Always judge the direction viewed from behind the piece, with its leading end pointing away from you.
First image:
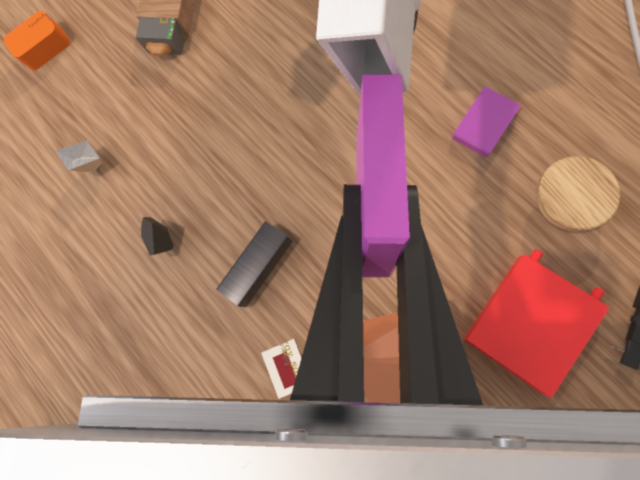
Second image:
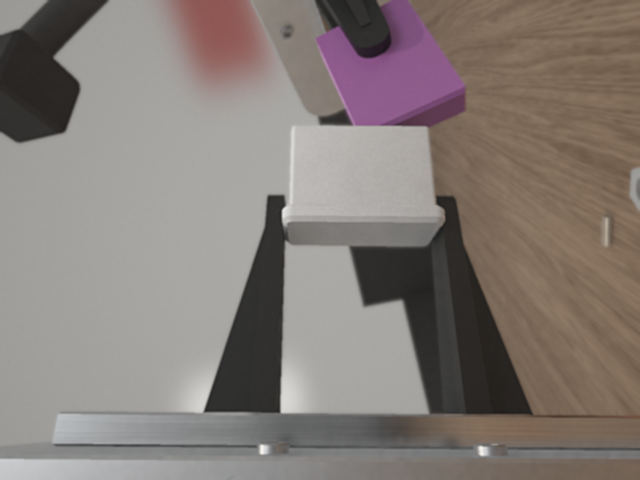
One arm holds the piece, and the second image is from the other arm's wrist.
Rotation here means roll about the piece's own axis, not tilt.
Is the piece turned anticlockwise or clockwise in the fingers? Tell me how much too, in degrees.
0.0°
